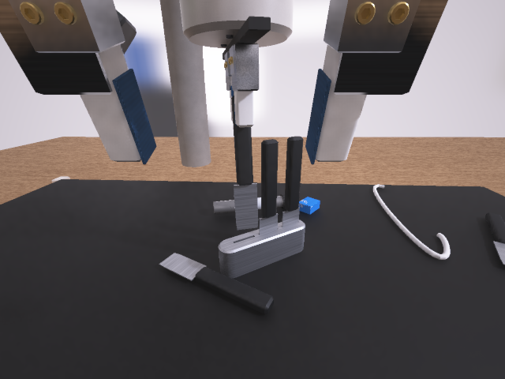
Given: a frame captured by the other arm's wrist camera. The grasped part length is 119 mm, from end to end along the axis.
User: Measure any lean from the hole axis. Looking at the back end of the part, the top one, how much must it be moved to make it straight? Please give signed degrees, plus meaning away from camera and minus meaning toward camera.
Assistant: -5.6°
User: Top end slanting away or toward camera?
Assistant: away
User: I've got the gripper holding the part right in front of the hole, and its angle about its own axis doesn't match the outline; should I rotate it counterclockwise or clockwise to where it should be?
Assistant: Rotate it 18.0° counterclockwise.
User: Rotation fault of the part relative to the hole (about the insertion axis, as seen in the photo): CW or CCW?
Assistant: CW
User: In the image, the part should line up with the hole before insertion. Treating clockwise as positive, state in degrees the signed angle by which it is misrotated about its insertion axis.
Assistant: +18.0°
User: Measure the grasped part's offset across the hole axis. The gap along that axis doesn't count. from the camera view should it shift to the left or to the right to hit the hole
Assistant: to the left
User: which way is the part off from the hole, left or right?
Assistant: right
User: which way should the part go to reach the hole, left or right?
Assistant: left
